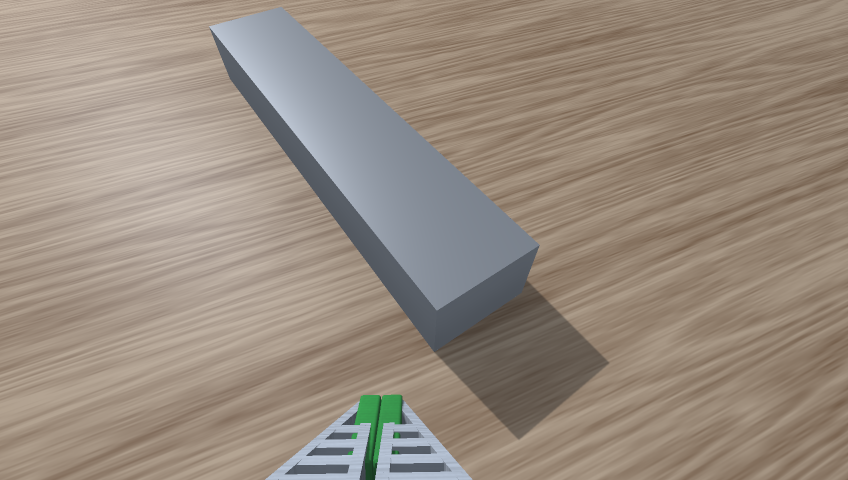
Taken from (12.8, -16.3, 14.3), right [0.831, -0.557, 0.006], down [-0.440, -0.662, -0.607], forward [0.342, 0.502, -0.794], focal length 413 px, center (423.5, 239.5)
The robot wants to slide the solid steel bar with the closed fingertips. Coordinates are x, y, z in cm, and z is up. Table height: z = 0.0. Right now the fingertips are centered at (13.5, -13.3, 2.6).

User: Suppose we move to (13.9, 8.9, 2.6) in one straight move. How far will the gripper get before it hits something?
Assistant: All the way

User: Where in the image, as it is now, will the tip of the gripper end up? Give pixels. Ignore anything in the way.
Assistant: (180, 53)

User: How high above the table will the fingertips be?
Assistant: 2.6 cm

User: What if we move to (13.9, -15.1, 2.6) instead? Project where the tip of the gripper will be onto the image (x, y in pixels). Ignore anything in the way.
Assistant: (432, 472)
